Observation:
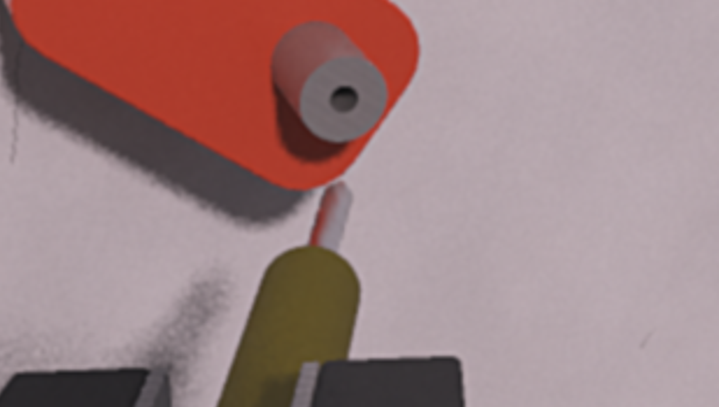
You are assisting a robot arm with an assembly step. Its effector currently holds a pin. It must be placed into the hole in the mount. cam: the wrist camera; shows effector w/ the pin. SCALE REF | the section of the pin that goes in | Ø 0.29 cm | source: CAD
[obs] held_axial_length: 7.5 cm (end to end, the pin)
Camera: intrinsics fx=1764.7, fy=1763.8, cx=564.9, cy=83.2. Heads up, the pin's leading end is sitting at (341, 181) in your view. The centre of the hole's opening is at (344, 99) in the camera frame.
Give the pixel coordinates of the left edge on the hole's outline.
(329, 101)
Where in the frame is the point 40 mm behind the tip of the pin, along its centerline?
(291, 360)
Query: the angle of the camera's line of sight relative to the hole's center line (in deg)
26°
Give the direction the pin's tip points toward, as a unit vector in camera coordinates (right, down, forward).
[-0.03, -0.29, 0.96]
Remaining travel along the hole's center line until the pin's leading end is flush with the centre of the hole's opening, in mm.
29.7 mm
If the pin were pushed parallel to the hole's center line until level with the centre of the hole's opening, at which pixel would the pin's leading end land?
(266, 80)
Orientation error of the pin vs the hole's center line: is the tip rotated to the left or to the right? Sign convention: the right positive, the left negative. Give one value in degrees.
22
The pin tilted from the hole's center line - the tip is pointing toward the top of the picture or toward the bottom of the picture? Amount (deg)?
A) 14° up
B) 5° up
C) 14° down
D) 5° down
D
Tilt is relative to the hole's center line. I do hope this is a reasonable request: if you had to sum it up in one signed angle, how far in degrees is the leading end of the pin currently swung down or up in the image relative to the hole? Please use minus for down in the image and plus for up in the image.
-5°
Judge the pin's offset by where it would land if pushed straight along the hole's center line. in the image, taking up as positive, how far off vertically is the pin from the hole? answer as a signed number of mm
+3.7 mm
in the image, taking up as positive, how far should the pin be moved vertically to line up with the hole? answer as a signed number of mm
-3.7 mm
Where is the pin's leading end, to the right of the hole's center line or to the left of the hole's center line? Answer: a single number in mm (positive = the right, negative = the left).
-8.8
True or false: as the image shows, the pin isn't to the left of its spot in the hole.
False
